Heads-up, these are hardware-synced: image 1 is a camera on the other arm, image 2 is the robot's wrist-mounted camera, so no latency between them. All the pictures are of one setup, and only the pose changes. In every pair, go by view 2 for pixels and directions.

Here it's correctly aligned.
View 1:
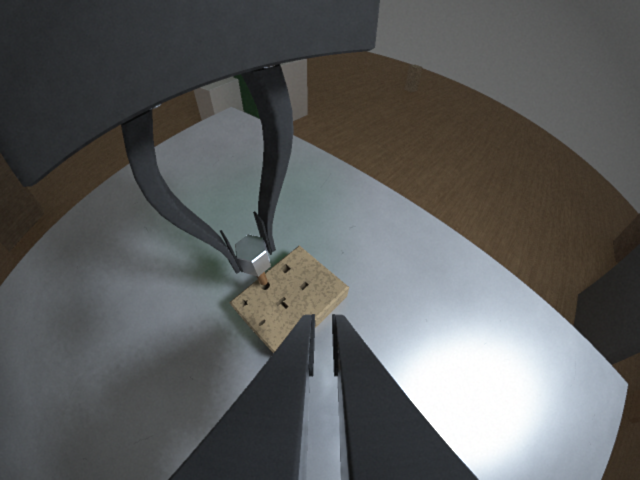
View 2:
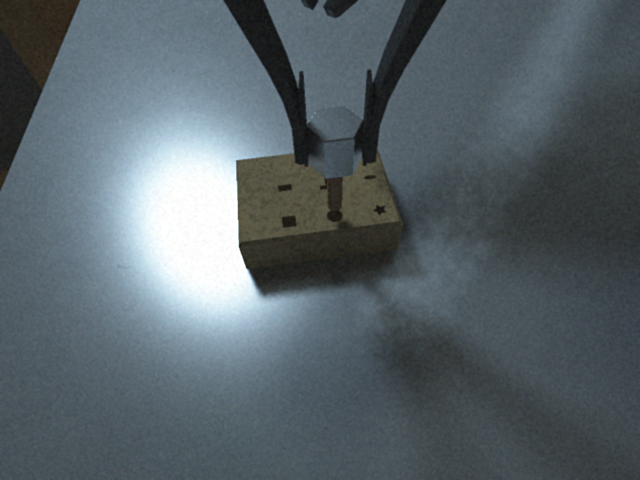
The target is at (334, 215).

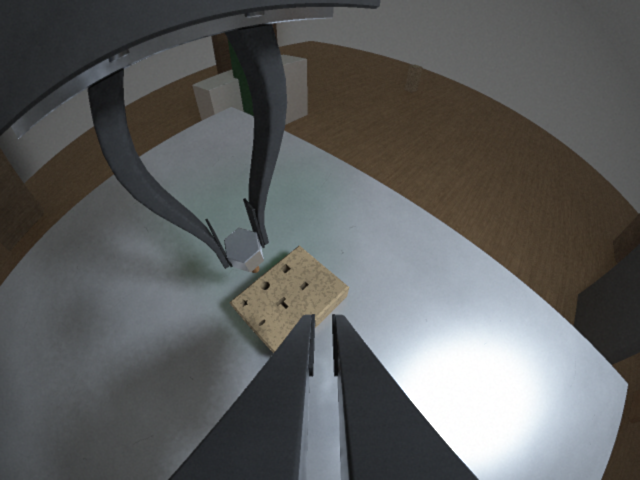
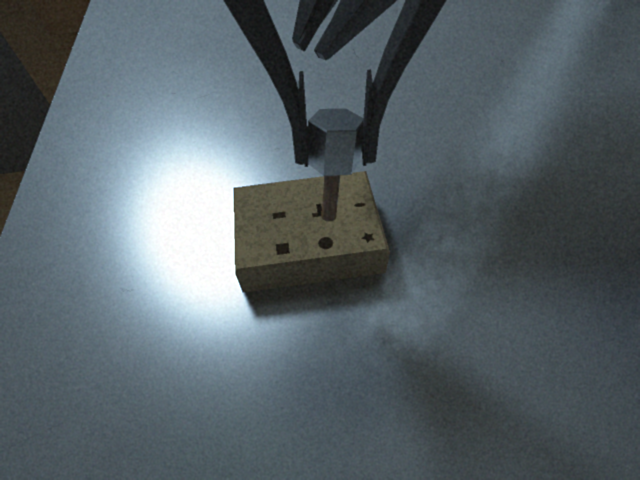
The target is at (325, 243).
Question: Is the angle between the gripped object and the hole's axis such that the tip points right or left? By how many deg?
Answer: left, 5°
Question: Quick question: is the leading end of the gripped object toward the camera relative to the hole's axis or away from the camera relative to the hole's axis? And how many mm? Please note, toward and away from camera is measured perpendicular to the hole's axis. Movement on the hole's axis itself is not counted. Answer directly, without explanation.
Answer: toward, 3 mm
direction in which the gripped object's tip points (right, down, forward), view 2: [-0.05, 0.74, 0.67]

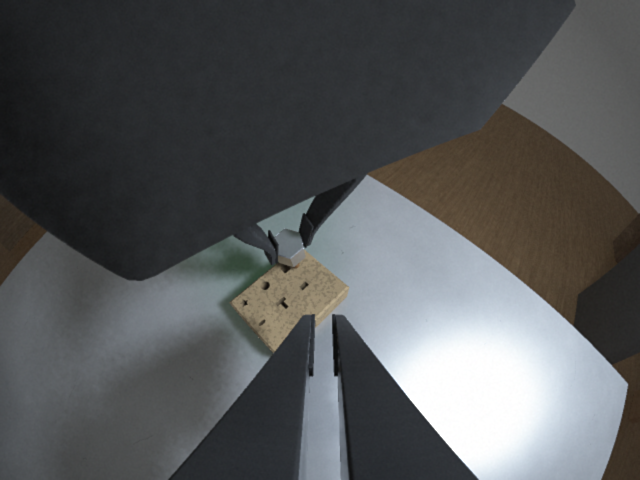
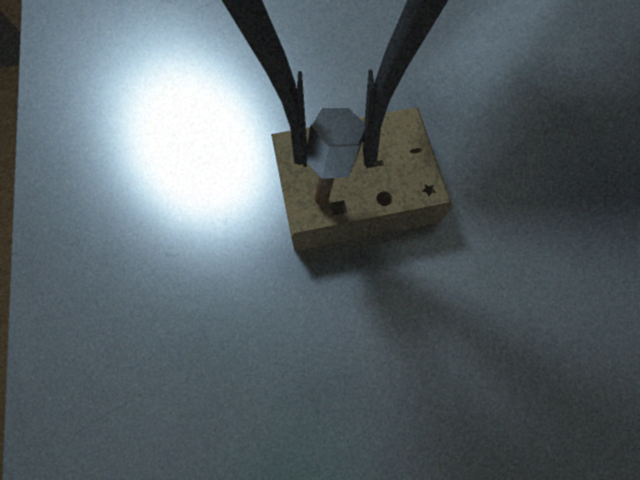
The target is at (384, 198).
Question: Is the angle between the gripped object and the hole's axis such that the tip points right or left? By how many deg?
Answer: left, 7°
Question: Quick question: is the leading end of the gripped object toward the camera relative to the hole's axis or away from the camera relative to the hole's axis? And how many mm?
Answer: toward, 6 mm
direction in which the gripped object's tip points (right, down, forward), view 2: [-0.14, 0.49, 0.86]

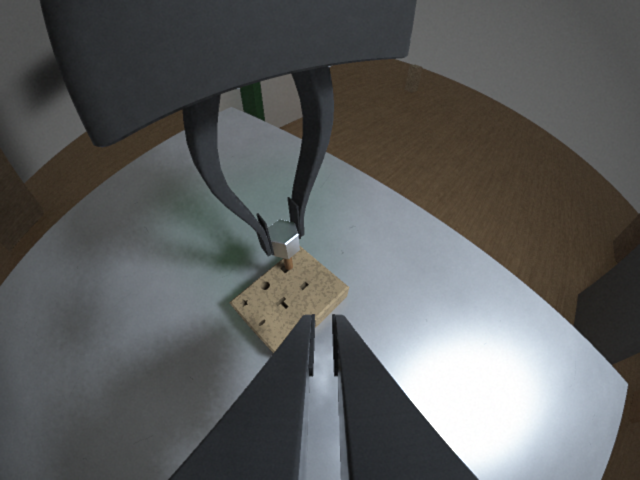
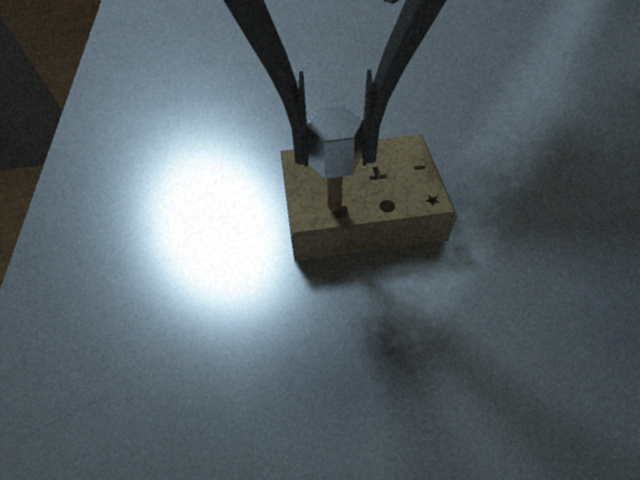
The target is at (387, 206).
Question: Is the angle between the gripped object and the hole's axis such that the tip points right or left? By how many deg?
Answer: 0°
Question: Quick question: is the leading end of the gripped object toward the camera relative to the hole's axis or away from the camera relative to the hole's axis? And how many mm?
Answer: toward, 4 mm
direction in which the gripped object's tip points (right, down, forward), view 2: [0.03, 0.58, 0.82]
